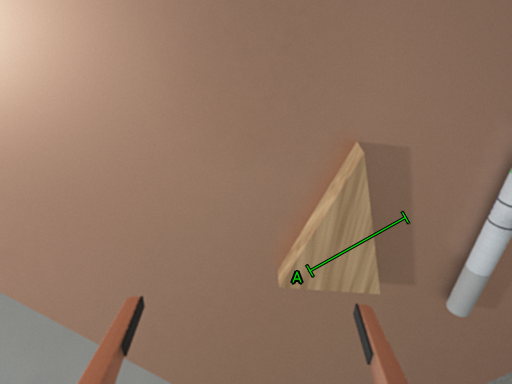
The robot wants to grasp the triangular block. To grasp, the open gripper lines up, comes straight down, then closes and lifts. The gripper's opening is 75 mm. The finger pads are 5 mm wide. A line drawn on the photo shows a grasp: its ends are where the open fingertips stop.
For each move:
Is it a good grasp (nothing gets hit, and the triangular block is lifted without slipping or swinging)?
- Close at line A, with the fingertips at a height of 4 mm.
No.
